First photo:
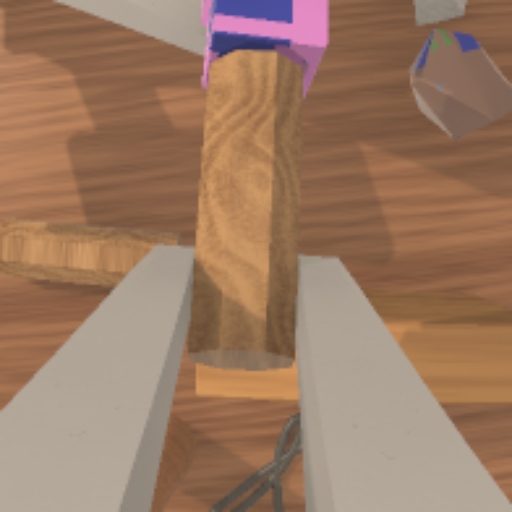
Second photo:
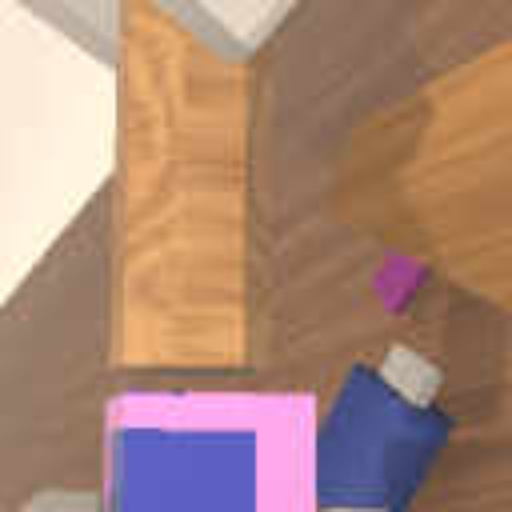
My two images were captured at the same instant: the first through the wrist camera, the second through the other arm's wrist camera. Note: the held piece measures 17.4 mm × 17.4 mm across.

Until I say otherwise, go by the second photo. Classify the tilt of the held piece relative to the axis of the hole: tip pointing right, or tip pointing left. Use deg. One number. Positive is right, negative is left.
0
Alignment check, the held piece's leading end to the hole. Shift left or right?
right
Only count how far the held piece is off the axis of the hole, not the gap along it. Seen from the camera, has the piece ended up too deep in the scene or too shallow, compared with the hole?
Too shallow
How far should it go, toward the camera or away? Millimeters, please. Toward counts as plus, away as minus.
-1.6 mm
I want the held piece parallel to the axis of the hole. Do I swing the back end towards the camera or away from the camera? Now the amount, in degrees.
0°
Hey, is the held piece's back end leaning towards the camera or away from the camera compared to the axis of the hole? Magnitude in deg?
0°
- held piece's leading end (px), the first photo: x=255, y=75
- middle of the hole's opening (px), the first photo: x=261, y=68
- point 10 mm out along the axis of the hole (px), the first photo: x=259, y=113
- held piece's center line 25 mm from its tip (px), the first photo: x=249, y=196
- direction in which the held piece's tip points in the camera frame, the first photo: [0.04, -0.93, 0.36]
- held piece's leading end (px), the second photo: x=189, y=371
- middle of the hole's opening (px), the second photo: x=205, y=396
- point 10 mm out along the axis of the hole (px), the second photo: x=206, y=311
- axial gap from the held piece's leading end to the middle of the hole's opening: 2.9 mm
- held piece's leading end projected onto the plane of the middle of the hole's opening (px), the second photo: x=189, y=395
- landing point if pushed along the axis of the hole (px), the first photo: x=256, y=62
